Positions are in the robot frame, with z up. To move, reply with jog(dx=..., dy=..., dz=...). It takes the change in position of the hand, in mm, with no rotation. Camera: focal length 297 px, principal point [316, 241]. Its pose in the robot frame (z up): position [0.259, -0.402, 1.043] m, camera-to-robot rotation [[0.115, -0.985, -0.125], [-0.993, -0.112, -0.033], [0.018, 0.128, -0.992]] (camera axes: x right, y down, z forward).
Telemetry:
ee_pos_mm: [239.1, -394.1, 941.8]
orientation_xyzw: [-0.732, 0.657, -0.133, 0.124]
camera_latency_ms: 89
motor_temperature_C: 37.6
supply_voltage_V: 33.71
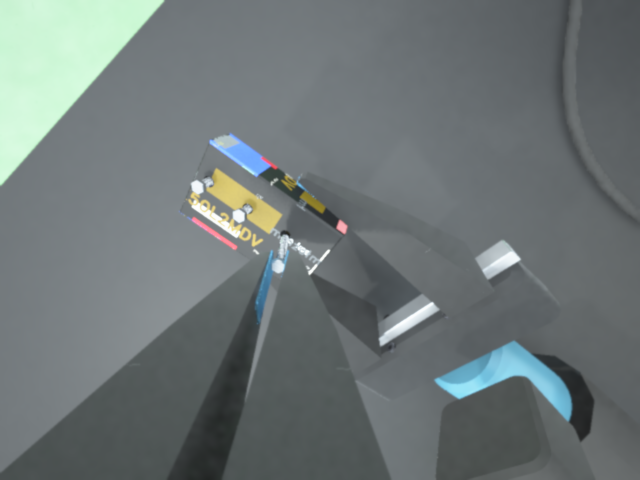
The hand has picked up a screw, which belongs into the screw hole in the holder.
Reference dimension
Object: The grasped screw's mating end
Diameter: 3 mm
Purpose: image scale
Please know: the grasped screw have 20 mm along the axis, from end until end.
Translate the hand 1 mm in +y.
jog(dx=0.0, dy=1.0, dz=0.0)

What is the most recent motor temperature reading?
37.6 C

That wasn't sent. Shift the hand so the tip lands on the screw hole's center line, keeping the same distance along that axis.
jog(dx=1.0, dy=0.2, dz=0.4)
